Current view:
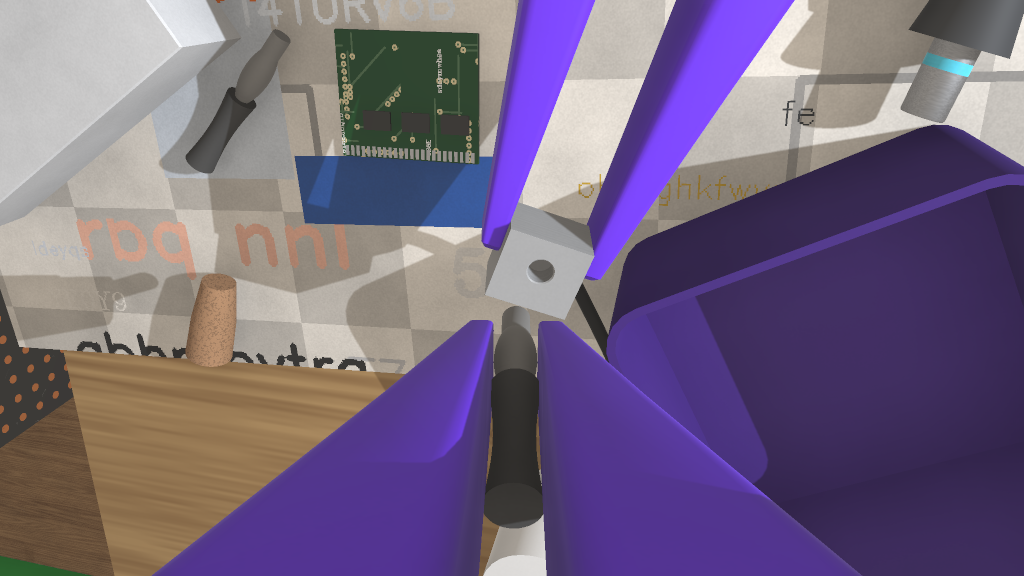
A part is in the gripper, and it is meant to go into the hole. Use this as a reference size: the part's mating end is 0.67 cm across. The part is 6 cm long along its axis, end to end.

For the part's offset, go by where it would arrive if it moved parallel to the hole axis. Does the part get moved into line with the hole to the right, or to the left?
right
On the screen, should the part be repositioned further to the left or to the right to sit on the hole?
It should be repositioned further to the right.
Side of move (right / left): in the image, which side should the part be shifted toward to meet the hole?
Right
